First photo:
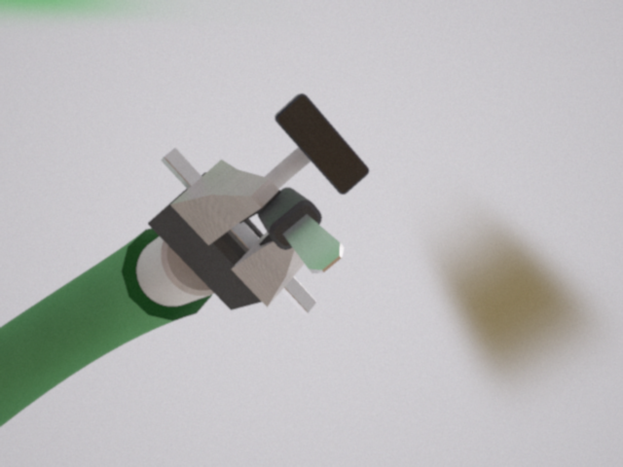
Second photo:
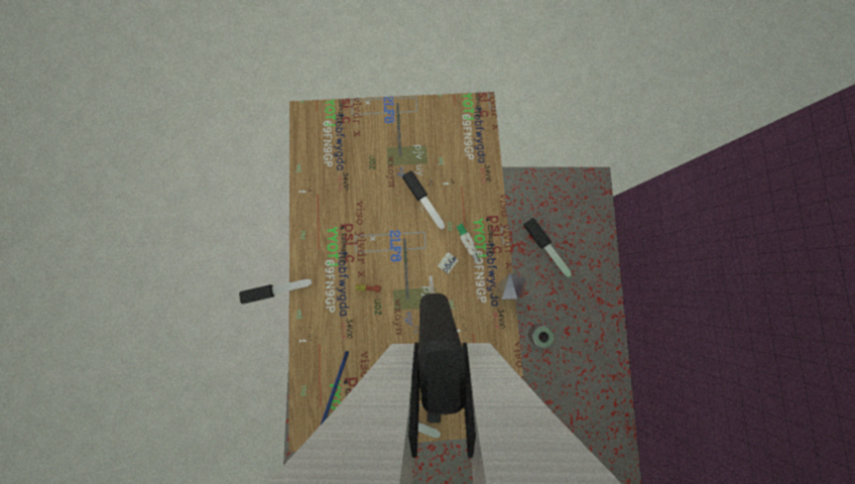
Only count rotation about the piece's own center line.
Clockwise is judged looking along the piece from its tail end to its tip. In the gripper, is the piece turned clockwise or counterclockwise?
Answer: counterclockwise
